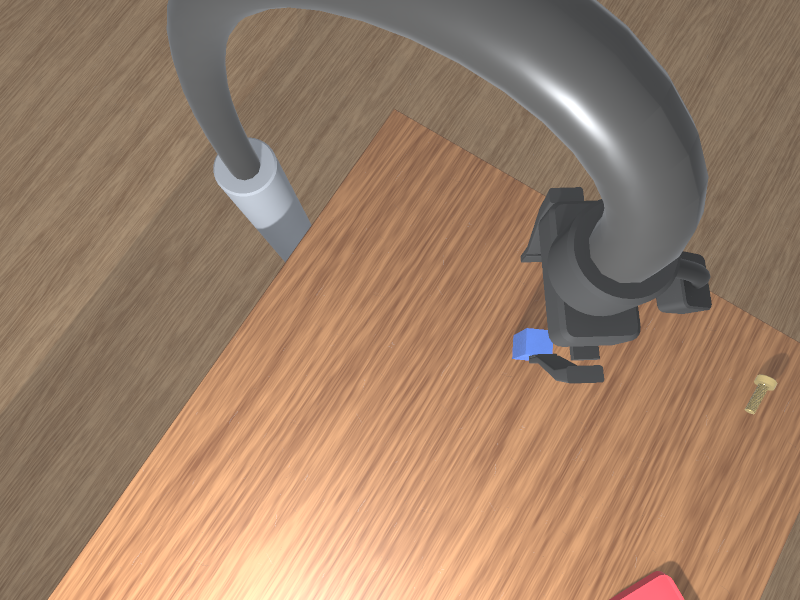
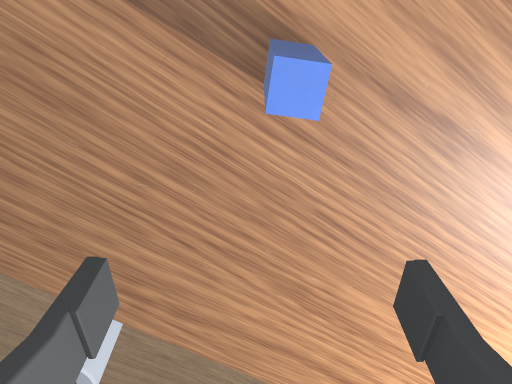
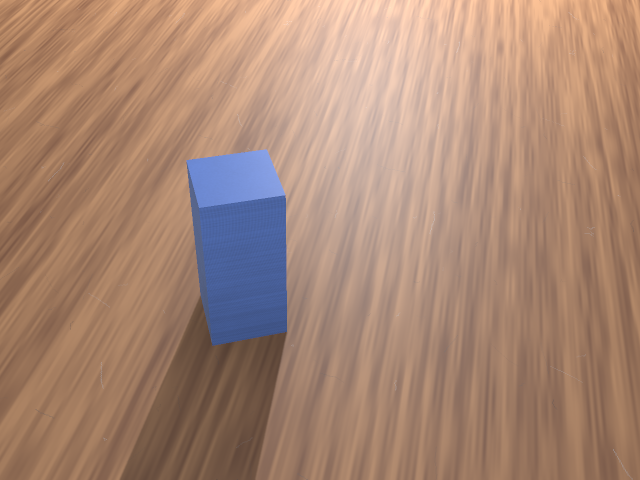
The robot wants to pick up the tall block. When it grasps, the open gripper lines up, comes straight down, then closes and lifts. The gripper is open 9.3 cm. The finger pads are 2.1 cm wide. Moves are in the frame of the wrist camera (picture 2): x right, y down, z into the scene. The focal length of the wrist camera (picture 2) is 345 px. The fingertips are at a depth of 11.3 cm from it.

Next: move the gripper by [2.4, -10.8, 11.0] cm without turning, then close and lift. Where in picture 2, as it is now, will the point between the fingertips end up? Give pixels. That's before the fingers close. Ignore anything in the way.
[294, 70]

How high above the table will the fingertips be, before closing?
3.6 cm

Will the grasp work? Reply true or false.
true

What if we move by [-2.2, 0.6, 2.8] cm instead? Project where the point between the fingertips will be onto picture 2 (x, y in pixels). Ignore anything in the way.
[202, 279]

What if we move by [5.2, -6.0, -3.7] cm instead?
[491, 54]
